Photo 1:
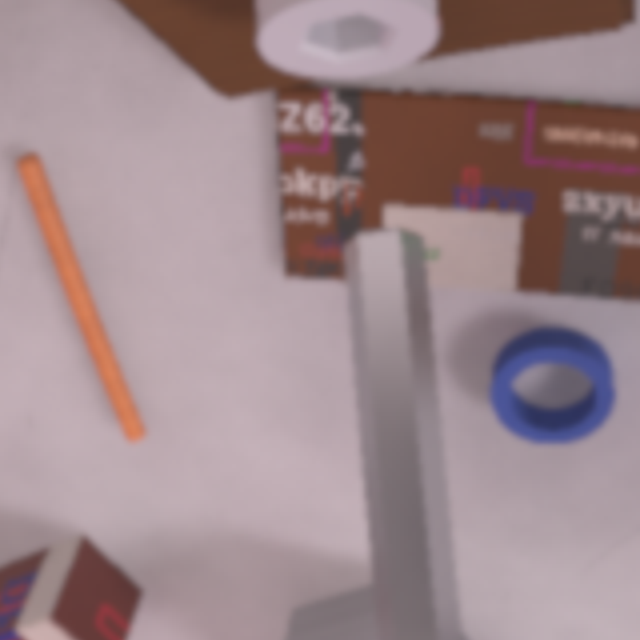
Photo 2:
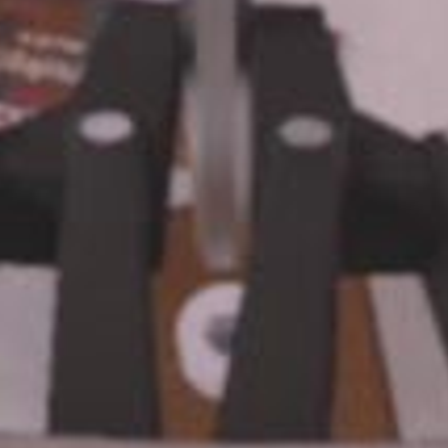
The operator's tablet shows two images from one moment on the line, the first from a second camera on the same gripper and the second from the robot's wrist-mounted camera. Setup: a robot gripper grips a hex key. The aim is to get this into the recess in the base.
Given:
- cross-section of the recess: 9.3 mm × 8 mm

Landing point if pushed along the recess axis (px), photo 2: [224, 297]
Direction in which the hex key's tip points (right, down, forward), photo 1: [-0.10, -0.99, 0.08]
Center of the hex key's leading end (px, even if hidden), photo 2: [222, 248]
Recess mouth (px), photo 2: [231, 331]
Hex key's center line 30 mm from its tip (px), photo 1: [409, 528]
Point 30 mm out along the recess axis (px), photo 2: [229, 258]
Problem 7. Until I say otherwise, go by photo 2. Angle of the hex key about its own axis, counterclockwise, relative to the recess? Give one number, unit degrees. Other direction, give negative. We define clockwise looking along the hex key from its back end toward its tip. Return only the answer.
-7
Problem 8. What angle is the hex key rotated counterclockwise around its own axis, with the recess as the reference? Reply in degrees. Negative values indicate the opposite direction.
-7
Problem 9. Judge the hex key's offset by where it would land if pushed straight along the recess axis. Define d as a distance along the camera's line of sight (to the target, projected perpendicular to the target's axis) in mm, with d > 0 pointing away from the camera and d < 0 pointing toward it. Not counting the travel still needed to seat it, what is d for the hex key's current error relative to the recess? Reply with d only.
6.6
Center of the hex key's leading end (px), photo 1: [383, 237]
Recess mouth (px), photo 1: [348, 39]
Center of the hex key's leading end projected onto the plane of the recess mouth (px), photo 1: [370, 64]
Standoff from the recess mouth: 20.2 mm
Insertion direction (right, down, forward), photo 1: [-0.10, -0.99, 0.08]
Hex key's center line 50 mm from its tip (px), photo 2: [217, 68]
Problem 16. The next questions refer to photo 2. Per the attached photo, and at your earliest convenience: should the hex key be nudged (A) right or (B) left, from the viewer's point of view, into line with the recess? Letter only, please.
A
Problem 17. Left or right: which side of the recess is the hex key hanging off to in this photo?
left
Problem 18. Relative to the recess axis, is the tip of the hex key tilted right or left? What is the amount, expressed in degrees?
0°
